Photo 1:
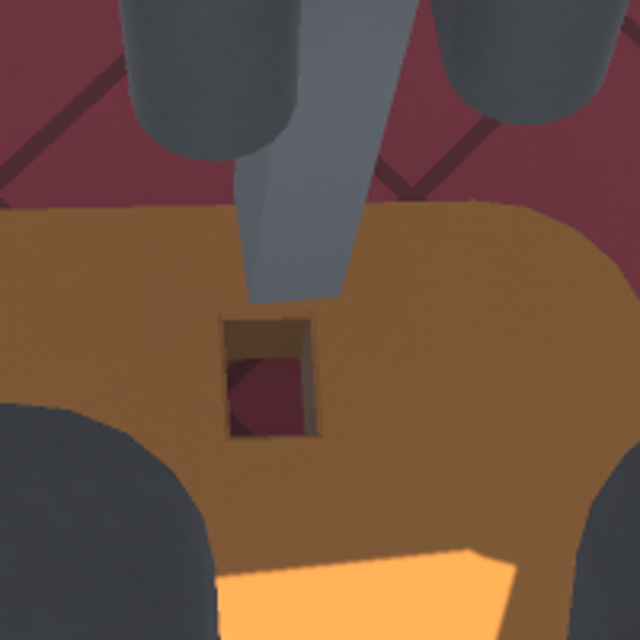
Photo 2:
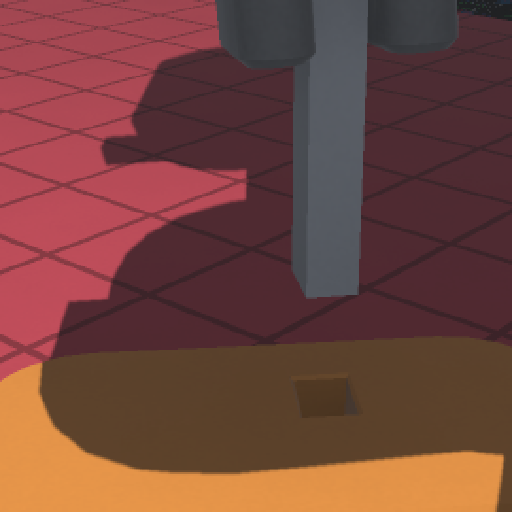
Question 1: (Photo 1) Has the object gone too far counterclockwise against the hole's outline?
Yes
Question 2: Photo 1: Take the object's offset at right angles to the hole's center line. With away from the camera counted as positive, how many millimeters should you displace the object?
-4 mm
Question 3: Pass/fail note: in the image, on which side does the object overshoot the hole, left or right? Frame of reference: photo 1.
Left
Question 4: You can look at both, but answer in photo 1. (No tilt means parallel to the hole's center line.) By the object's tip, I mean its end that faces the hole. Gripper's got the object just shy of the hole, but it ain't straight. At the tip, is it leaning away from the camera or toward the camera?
Toward
